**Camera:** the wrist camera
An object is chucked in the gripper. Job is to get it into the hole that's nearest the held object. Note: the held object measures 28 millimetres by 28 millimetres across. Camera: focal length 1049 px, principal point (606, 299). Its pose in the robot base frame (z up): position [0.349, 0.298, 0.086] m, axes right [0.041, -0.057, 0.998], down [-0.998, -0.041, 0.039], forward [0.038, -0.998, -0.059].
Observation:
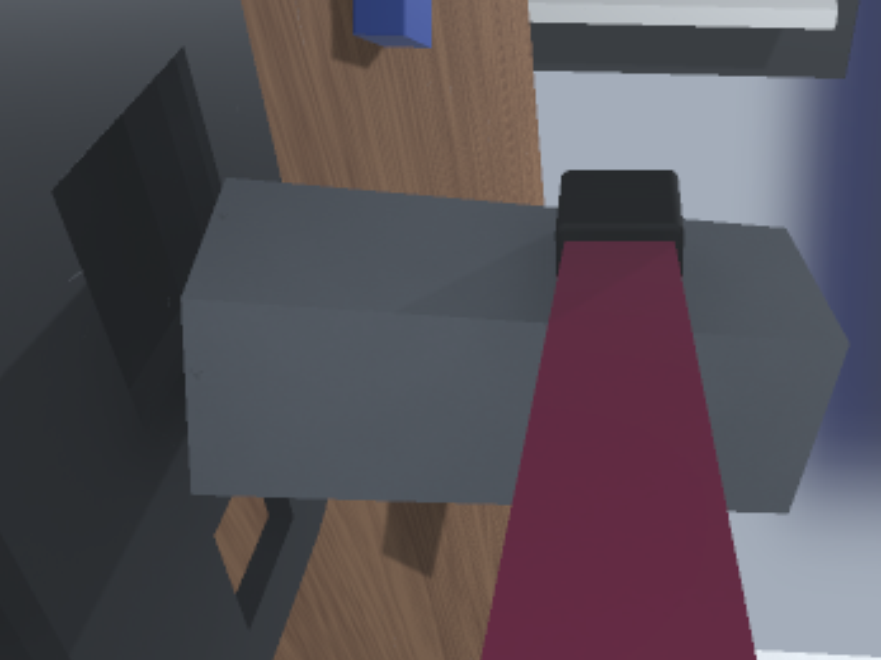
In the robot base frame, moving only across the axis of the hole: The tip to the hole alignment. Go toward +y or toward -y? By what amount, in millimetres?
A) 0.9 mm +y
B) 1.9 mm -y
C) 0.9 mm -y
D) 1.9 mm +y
D

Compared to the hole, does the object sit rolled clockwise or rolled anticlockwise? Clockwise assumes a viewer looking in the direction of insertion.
Clockwise

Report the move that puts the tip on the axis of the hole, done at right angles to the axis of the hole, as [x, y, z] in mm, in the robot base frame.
[11.5, 1.9, 0.0]

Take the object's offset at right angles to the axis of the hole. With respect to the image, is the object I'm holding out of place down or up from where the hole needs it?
down

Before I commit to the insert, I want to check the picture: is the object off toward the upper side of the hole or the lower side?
It's off toward the lower side in the picture.

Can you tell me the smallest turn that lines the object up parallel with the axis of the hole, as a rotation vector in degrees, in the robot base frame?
[-15, 1, 0]

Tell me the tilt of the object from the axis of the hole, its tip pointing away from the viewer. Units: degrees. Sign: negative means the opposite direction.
-15

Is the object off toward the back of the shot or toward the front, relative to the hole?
Toward the back

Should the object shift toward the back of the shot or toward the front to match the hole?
Toward the front
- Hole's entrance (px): (164, 234)
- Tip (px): (209, 331)
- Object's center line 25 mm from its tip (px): (415, 343)
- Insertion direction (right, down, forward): [-1.00, -0.04, 0.06]
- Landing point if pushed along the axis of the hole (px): (166, 329)
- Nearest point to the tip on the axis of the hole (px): (207, 236)
